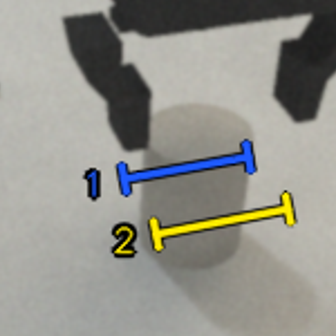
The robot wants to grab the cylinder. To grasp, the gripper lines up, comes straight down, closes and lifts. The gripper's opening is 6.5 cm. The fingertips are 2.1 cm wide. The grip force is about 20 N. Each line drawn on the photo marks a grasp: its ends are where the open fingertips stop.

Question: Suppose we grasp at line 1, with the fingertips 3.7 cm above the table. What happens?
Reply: It's held firmly, and lifts cleanly.
